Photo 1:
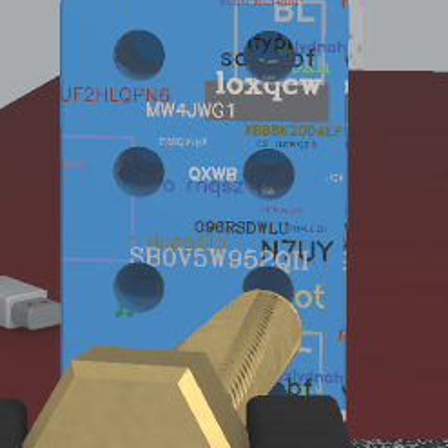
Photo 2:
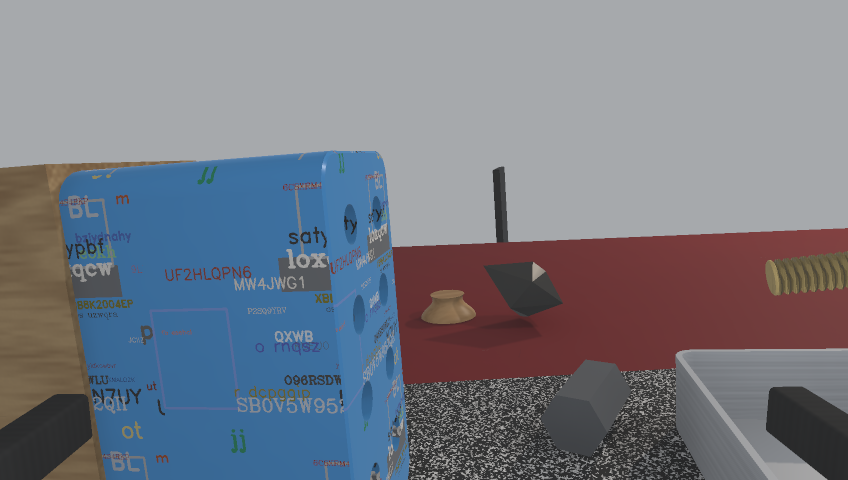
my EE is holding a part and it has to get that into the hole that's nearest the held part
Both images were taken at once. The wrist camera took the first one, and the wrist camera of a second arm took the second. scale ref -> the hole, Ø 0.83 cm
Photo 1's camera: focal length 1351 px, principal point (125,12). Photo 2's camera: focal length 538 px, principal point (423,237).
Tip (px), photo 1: (263,329)
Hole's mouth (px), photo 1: (268,174)
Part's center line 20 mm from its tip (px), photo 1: (225,368)
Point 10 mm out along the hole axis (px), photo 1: (268,185)
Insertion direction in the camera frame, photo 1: [0.11, -0.06, 0.99]
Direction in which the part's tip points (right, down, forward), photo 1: [0.25, 0.07, 0.97]
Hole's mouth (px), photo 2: (383,289)
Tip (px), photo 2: (770,277)
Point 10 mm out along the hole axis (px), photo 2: (423,288)
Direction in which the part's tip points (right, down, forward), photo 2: [-0.93, 0.14, 0.33]
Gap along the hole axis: 86.3 mm
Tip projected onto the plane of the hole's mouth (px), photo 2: (383,289)
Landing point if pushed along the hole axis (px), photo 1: (268,174)

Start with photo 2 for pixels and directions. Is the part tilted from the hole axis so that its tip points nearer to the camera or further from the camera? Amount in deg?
Further, 10 degrees

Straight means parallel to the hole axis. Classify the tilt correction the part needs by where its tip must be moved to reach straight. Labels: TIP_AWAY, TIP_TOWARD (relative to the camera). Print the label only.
TIP_TOWARD

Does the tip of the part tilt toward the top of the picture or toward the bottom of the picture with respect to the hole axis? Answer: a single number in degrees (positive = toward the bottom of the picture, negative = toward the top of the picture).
5

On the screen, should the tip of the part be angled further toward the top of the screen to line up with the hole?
Yes
